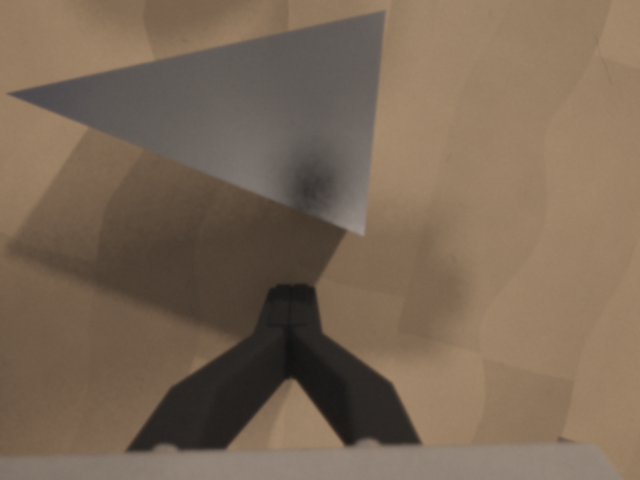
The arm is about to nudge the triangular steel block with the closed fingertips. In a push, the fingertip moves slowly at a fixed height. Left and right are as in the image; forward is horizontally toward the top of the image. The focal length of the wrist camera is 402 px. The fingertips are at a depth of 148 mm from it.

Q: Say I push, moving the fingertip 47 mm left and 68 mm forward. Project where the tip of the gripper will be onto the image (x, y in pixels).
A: (157, 119)

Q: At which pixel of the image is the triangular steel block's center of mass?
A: (263, 128)

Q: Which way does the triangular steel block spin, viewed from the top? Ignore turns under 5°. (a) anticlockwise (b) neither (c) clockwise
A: c
